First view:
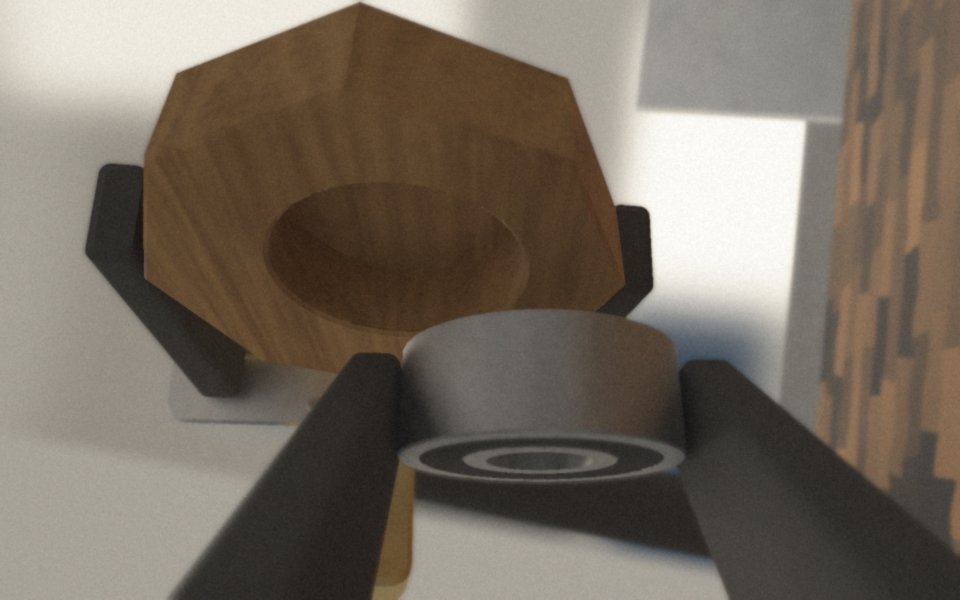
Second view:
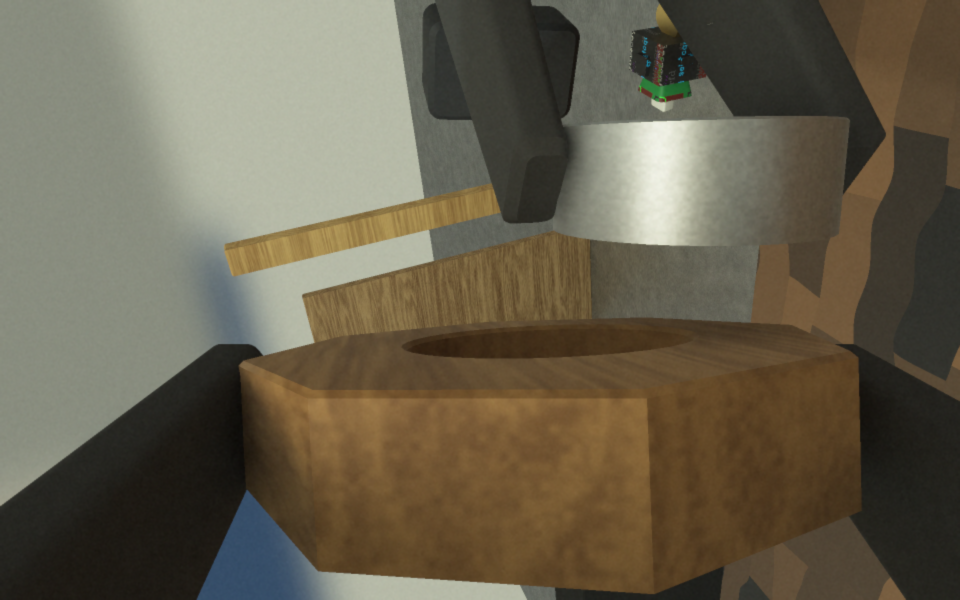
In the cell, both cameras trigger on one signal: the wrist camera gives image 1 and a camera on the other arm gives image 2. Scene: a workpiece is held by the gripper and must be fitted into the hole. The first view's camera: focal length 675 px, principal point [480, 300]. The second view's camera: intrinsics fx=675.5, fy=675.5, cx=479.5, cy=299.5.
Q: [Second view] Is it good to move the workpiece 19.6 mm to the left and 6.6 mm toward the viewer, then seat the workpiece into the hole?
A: No. Tilt the workpiece's rear end 3.6° to the left and 9.1° away from the viewer, pivoting on its leading end. Then make that move, and push it straight in.
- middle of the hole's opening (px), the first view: [397, 272]
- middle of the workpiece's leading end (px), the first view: [537, 359]
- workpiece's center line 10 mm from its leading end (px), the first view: [539, 430]
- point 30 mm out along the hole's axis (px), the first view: [378, 465]
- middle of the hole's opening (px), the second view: [546, 338]
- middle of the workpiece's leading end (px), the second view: [687, 227]
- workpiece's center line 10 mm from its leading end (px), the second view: [691, 154]
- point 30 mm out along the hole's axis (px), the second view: [537, 116]
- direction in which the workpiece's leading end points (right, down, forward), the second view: [0.02, 0.98, 0.21]
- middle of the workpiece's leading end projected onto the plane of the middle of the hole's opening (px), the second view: [691, 329]
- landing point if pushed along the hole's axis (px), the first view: [534, 276]

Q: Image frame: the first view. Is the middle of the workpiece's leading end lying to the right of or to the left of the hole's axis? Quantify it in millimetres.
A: 20.7 mm right
